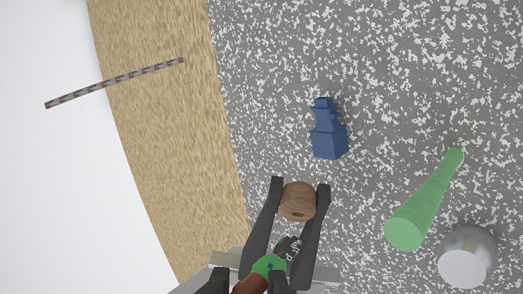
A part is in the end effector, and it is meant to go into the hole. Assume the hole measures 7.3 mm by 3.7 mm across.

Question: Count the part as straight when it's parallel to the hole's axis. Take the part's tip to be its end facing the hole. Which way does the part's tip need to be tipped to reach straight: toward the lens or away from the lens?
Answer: Toward the lens, by 20°.

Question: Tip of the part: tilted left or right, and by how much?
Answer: Right by 26°

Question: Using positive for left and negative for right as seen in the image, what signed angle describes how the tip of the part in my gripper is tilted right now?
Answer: -26°

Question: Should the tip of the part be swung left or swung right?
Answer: It should be swung left.

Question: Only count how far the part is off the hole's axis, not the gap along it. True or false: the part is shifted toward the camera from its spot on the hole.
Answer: True

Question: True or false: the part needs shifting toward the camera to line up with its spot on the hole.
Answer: False
